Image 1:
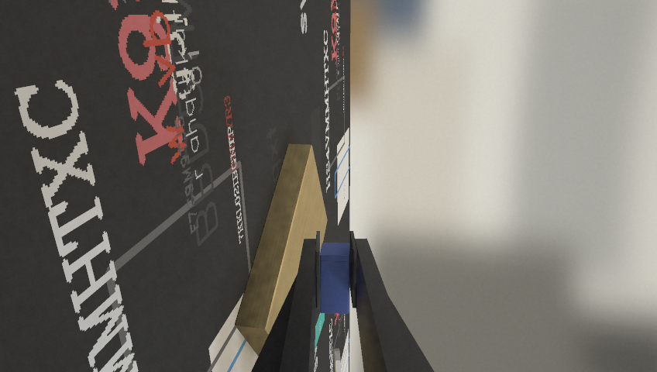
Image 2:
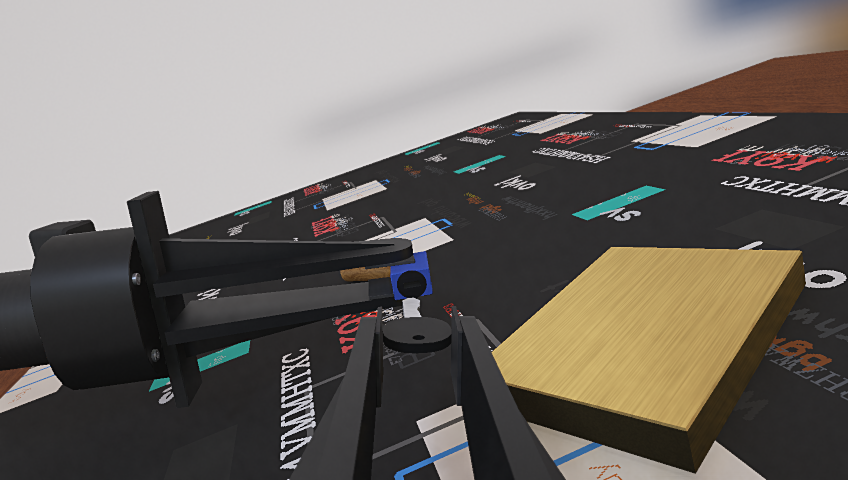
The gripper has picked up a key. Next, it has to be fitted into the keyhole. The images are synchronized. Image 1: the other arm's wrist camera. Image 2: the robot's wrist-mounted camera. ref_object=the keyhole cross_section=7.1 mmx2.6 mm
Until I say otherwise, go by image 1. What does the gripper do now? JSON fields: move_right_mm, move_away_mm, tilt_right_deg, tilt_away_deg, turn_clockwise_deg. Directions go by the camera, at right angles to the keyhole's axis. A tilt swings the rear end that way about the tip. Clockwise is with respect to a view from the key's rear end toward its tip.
{"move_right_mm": -1.0, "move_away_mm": 0.7, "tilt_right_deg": -2, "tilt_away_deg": -3, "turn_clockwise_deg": -9}
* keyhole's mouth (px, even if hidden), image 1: (334, 305)
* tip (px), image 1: (336, 349)
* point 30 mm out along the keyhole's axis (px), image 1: (334, 367)
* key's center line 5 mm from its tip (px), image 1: (337, 359)
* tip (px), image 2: (410, 300)
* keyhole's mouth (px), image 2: (411, 284)
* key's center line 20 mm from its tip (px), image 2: (414, 319)
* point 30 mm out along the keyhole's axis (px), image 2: (413, 311)
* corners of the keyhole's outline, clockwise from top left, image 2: (403, 283), (419, 280), (420, 285), (404, 288)
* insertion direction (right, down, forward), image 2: [-0.04, -0.26, 0.96]
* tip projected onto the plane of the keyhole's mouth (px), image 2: (409, 282)
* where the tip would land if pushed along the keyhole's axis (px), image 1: (337, 305)
